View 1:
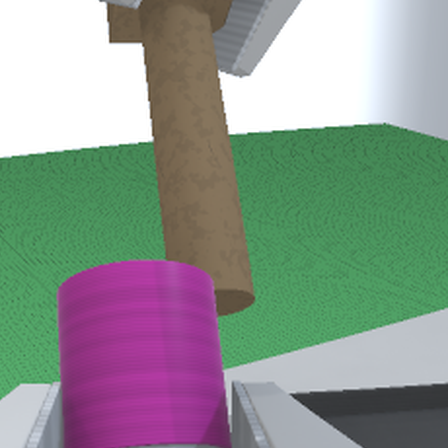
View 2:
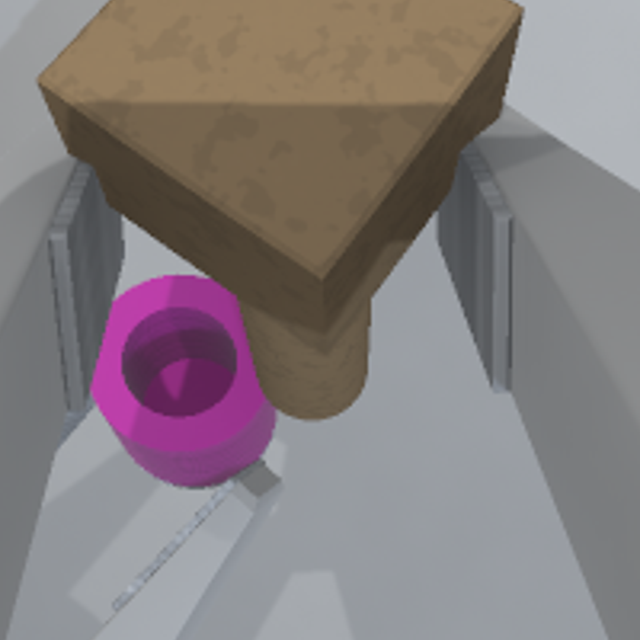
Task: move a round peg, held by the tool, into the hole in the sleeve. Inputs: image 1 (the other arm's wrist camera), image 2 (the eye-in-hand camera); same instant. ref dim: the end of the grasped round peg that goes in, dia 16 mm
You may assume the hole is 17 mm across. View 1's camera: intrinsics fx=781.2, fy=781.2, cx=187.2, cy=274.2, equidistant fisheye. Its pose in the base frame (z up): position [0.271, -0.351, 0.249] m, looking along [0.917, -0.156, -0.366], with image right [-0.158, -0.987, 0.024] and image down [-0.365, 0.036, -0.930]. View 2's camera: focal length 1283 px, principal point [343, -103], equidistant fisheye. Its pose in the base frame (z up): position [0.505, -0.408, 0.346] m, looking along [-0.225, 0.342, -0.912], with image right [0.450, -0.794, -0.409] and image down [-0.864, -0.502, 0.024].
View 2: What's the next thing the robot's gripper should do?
Move the round peg 18.8 mm to the left and 4.3 mm away from the viewer. Then guide it straight in.
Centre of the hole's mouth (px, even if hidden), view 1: [135, 292]
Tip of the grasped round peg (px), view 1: [213, 304]
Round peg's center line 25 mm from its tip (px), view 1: [197, 188]
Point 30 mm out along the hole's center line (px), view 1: [125, 146]
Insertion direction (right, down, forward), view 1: [0.09, 0.92, -0.39]
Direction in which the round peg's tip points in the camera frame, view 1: [0.11, 0.92, -0.36]
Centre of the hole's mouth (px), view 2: [179, 361]
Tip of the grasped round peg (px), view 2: [312, 367]
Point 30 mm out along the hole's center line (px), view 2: [157, 297]
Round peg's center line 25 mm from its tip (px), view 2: [307, 316]
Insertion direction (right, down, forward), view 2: [-0.03, 0.59, 0.81]
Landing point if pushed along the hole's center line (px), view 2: [311, 369]
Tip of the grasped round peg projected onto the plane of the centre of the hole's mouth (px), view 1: [214, 310]
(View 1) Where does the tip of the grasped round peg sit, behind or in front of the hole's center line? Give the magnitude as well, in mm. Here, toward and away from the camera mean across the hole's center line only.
13.3 mm behind
